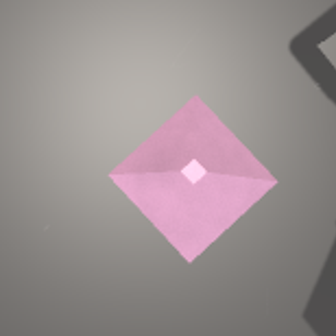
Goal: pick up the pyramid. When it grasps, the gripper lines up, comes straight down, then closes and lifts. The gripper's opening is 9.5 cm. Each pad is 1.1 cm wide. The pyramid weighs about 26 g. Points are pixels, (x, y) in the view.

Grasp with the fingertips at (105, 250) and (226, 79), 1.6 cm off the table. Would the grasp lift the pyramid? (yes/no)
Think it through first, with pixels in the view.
Way in: clear.
The fingers overlap it by 0.5 cm from their tips.
They meet a corner or a slope.
That's too steep for friction to hold.
Answer: no
